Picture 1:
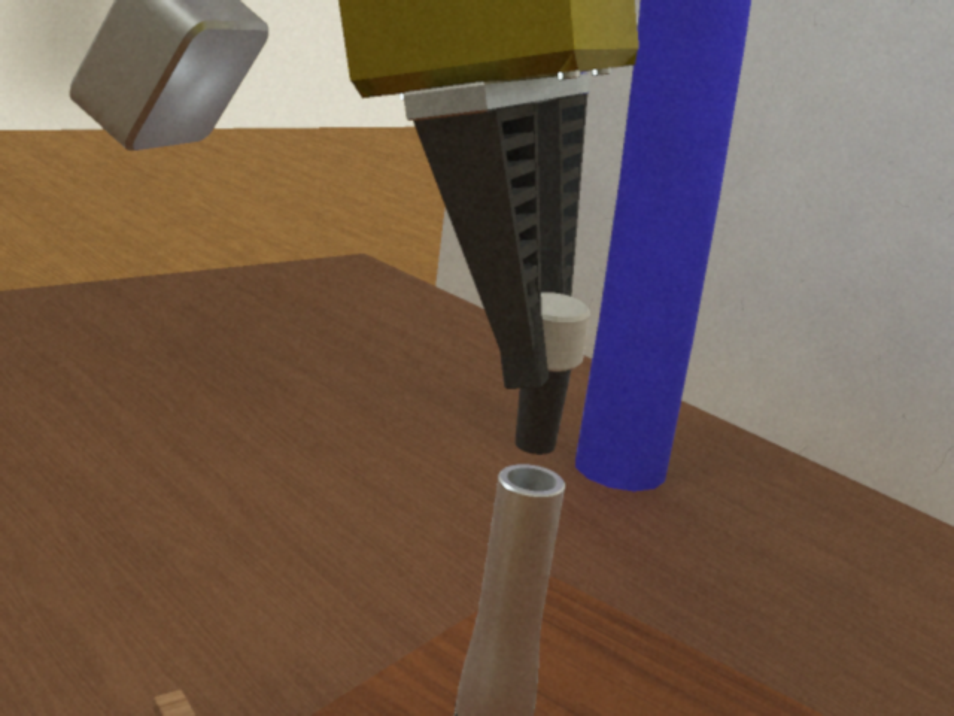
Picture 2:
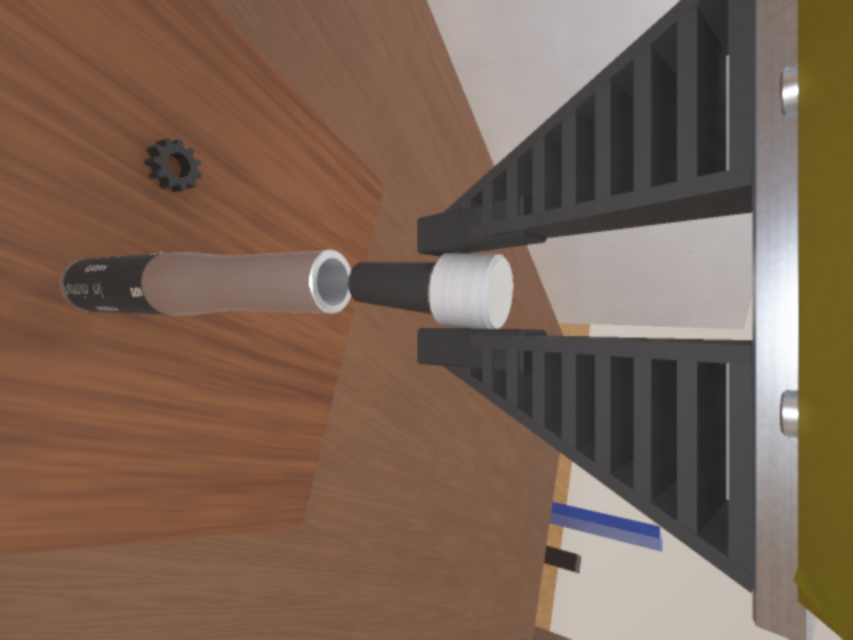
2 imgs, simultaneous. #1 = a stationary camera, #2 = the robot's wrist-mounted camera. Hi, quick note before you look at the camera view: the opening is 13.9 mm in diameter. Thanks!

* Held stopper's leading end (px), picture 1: [535, 444]
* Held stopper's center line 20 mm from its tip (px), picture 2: [423, 287]
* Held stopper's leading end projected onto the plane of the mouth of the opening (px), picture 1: [529, 479]
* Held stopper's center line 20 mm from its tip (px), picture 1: [544, 378]

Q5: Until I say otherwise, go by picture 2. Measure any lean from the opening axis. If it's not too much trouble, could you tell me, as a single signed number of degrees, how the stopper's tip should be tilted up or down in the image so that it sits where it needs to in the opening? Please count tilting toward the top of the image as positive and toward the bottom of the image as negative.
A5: -4°

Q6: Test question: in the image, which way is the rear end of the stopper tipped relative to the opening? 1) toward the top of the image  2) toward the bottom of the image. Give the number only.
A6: 2
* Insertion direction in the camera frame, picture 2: [-0.87, -0.03, 0.49]
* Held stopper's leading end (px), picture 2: [361, 282]
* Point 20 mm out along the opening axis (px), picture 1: [542, 413]
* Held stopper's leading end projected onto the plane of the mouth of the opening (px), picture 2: [331, 282]

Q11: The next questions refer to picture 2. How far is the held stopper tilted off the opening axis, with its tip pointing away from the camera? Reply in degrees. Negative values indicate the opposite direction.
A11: 0
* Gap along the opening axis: 10.6 mm
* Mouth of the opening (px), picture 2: [333, 281]
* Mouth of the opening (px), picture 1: [531, 479]

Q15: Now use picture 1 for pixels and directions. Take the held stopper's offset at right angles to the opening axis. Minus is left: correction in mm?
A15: 0.7 mm
